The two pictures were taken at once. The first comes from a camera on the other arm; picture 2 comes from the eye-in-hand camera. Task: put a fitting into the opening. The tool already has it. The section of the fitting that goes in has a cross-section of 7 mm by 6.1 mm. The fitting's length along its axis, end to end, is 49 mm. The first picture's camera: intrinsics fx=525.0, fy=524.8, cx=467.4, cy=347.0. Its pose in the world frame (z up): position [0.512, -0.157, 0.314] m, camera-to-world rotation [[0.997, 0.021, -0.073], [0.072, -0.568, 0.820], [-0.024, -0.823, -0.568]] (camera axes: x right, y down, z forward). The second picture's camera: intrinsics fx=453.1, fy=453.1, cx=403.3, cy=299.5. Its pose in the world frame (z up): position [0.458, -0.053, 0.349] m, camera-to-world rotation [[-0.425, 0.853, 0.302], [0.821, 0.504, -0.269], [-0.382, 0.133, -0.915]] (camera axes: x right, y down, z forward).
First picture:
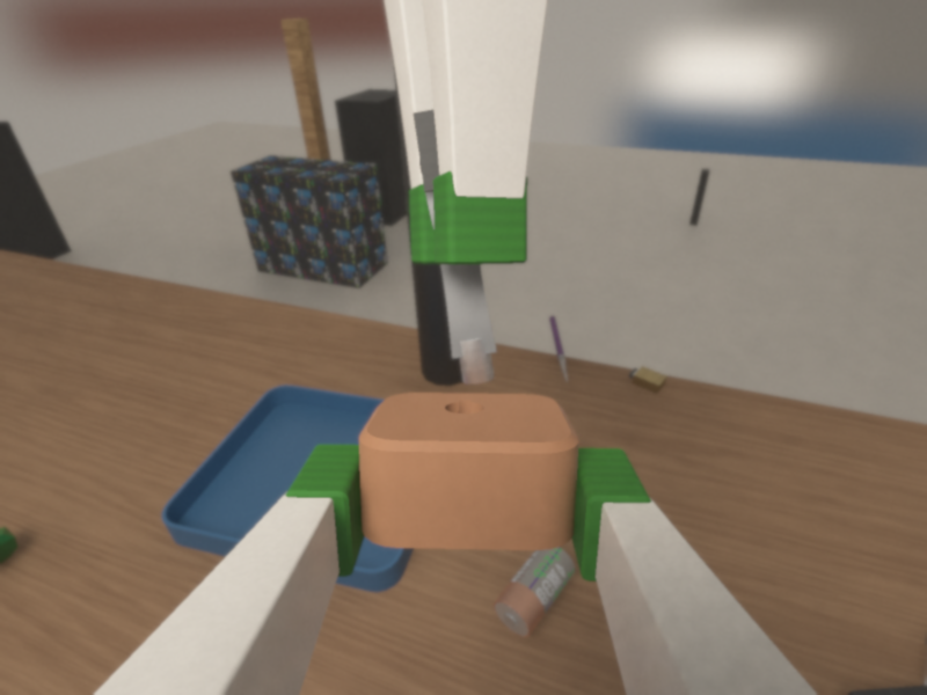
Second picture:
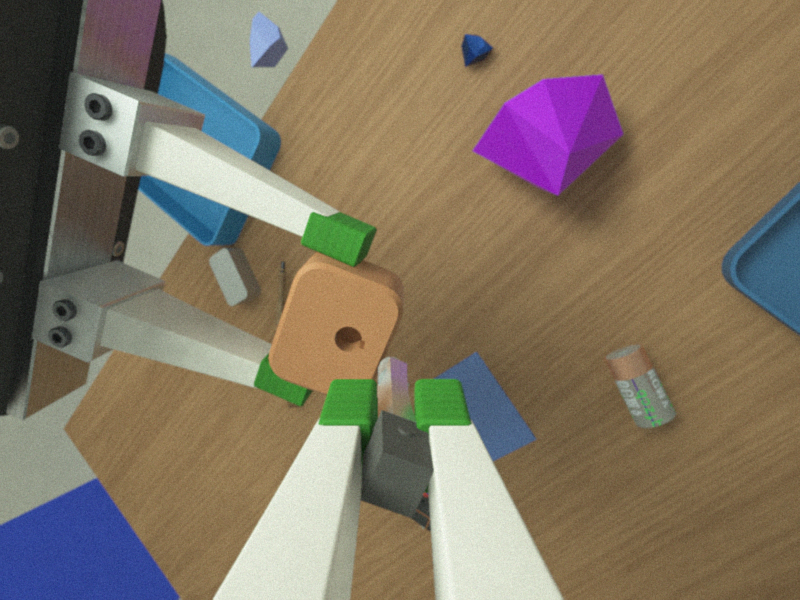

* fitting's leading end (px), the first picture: [478, 379]
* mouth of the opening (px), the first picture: [464, 407]
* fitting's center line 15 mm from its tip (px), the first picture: [466, 303]
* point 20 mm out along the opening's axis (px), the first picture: [465, 290]
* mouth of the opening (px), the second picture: [348, 339]
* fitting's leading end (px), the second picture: [390, 368]
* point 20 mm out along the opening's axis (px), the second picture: [335, 380]
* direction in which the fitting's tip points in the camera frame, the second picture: [-0.05, -0.18, 0.98]
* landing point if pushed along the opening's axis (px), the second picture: [391, 365]
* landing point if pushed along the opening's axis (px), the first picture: [478, 388]
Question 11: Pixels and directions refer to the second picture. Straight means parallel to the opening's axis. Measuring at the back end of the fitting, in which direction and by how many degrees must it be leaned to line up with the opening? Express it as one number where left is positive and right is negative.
+2°
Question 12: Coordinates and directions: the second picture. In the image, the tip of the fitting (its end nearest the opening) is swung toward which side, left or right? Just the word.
left
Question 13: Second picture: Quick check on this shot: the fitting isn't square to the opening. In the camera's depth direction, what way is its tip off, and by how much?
Away from the camera, 9°
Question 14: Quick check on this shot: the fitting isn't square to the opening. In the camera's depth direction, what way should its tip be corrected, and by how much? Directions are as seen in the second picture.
Toward the camera, 9°
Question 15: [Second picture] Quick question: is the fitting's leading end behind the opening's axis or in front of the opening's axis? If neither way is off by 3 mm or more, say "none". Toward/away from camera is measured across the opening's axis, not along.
behind
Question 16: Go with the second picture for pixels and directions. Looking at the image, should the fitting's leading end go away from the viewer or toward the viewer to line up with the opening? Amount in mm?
4.5 mm toward
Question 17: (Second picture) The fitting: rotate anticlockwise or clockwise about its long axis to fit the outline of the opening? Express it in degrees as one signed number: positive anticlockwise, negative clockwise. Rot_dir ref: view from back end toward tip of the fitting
1
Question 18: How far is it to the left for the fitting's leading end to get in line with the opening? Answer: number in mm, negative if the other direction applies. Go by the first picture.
2.6
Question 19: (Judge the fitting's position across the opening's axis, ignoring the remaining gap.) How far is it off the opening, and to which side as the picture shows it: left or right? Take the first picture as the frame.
2.6 mm to the right
